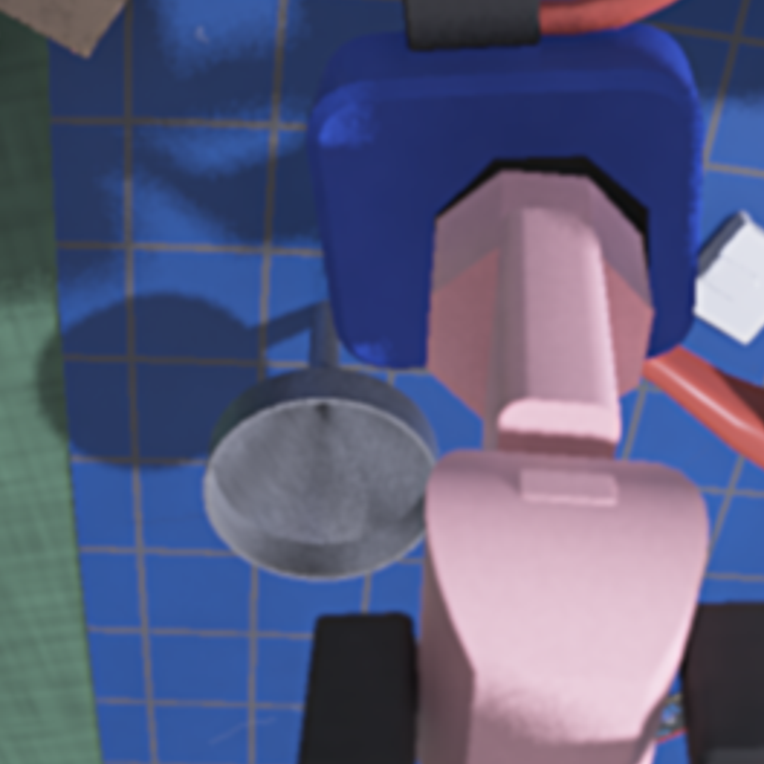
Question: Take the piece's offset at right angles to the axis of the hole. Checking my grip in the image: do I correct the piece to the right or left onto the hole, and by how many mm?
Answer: Right, 1 mm
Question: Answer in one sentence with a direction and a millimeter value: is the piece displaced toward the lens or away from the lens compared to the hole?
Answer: It is displaced 5 mm toward the lens.
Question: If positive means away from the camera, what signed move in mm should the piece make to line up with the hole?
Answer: +5 mm
